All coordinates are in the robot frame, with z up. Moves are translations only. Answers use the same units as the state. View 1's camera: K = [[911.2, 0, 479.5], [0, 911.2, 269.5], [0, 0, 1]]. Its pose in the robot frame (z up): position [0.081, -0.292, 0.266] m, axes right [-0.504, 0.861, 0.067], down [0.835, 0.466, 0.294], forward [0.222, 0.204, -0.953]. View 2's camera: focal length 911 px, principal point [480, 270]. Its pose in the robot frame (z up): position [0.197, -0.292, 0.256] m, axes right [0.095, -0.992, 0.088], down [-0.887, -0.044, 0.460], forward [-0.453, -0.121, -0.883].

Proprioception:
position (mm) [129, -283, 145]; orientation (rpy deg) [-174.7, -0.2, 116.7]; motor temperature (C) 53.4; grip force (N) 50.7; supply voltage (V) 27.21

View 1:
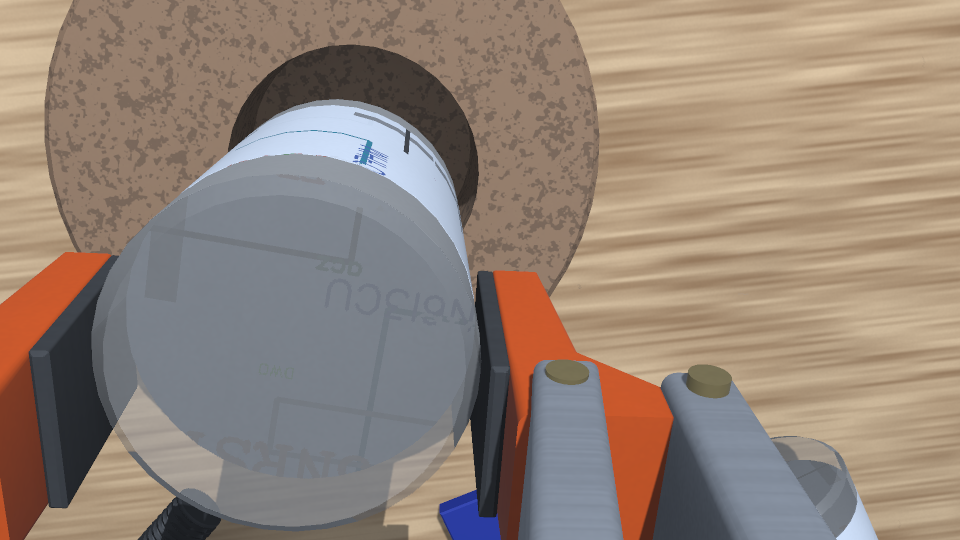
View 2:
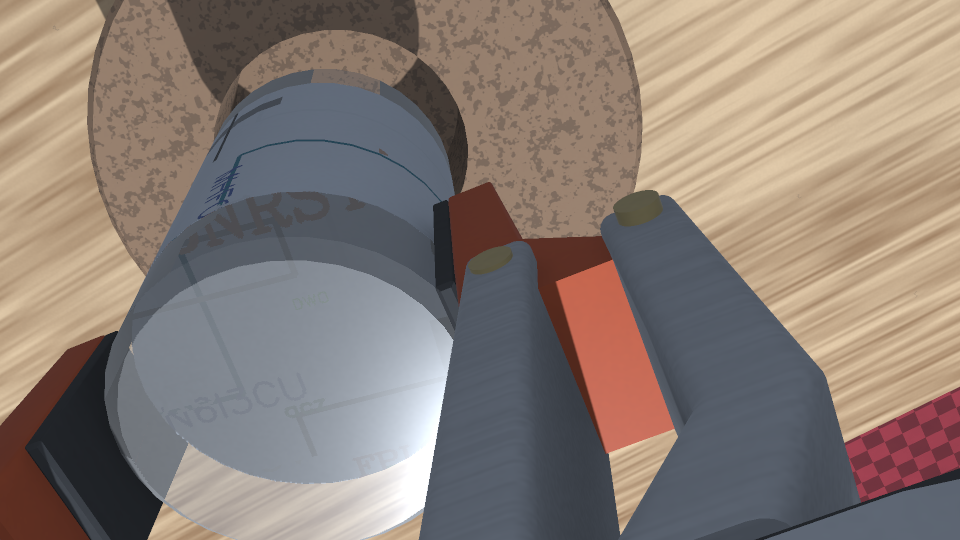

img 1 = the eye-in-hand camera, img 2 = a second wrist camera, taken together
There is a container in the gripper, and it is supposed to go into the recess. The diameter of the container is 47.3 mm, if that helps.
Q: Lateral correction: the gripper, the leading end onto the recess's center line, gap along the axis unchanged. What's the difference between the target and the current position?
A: [-4, -1, 0]
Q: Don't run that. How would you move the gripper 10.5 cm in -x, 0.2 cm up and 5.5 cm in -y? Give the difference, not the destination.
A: [-105, -55, 2]
